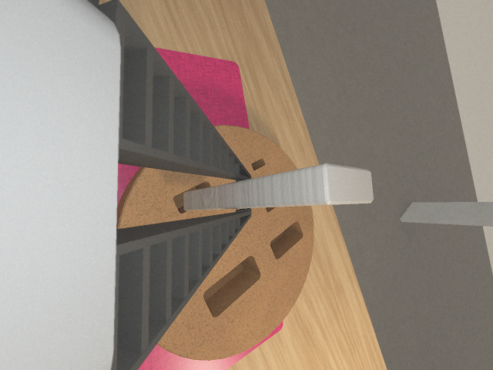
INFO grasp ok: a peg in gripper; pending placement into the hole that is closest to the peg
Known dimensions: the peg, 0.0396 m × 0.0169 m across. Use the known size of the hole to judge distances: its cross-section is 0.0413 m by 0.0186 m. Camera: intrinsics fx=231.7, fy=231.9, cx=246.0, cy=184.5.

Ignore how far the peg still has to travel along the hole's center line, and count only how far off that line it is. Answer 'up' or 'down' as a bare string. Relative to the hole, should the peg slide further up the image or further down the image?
up
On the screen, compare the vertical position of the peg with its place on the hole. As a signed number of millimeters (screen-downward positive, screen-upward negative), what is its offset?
+4.7 mm
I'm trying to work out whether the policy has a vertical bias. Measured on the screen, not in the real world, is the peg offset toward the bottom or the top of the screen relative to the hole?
Bottom
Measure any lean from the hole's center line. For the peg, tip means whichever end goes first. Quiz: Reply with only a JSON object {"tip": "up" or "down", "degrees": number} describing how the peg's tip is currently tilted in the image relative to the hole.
{"tip": "down", "degrees": 2}
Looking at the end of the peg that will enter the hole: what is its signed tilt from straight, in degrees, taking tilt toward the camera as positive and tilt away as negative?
2°
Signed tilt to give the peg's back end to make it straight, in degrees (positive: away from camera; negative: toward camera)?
-2°
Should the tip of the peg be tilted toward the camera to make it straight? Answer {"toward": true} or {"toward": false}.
{"toward": false}
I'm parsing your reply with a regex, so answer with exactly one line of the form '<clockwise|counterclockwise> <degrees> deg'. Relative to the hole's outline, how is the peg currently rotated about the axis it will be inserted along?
clockwise 25 deg
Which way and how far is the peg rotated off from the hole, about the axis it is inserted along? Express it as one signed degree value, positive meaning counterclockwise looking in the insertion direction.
-25°
